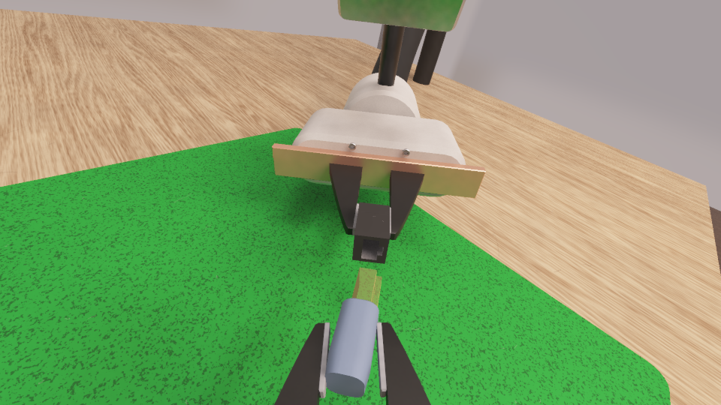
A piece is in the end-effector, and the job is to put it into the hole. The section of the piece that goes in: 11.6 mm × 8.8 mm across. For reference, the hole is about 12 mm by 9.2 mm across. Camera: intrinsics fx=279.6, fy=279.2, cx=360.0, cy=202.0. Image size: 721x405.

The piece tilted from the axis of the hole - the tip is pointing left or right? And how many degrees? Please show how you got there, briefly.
Tip at (367, 278)
30 mm back along its center line: (351, 354)
If it were straight, that would be at (361, 356)
The difference has a component of 10.3 px left
At about 3.25 px/mm, that's 10.3 / 3.25 = 3.2 mm
Its tail end leans asin(3.2 / 30) = 6° that way, so its tip points right
Final answer: right, 6°
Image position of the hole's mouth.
(370, 249)
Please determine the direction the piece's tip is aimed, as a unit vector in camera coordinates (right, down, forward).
[0.19, -0.57, 0.80]
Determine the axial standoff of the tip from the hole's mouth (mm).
15.3 mm
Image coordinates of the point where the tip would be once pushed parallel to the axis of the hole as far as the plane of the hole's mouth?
(370, 250)
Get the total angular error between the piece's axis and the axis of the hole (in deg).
6°
